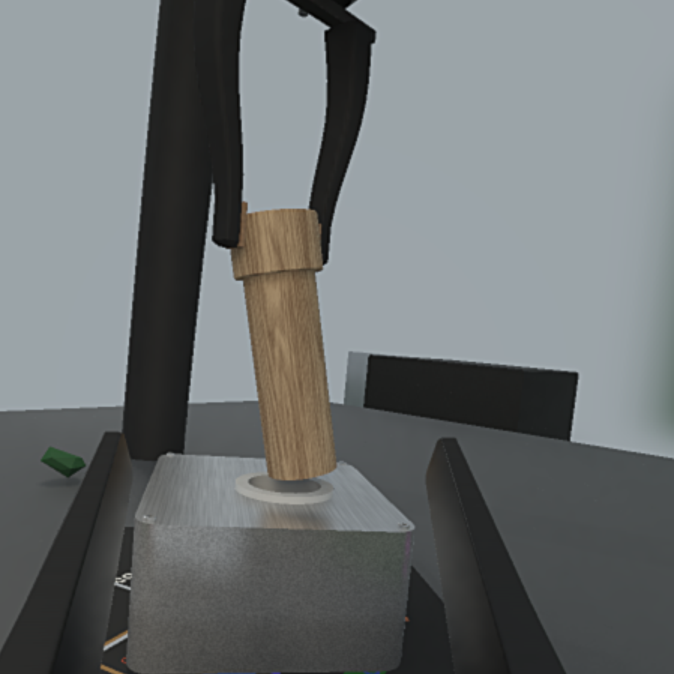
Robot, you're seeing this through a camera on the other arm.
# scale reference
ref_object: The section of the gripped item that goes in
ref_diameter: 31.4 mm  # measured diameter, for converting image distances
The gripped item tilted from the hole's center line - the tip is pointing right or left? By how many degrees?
12° right
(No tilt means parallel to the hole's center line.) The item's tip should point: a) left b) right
a
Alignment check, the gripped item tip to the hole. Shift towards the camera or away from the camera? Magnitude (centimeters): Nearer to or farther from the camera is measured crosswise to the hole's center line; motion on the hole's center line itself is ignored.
Hard to tell from this view: somewhere between 0.60 cm towards and 0.60 cm away. I'd look again from closer, or from another side.
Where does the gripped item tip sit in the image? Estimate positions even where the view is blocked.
(302, 469)
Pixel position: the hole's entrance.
(284, 483)
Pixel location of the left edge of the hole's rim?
(248, 480)
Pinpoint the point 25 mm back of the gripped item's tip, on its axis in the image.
(295, 415)
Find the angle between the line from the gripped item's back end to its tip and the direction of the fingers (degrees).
12
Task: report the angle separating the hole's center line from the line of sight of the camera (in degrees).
76
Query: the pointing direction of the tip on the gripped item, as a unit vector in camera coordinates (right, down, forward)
[0.11, 0.98, 0.13]
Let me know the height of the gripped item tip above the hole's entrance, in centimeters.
0.67
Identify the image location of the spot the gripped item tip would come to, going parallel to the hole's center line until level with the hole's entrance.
(301, 484)
